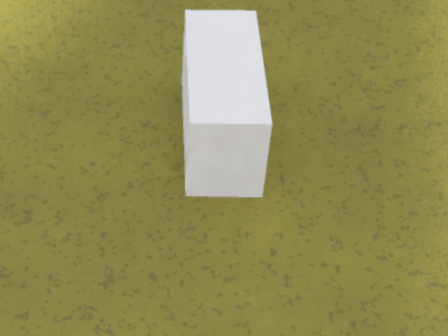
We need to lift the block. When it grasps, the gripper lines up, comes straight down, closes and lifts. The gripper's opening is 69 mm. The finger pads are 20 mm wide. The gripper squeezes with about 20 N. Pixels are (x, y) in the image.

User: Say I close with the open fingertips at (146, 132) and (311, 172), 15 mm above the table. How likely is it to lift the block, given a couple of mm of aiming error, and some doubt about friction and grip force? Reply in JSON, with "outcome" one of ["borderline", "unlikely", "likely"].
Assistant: {"outcome": "likely"}
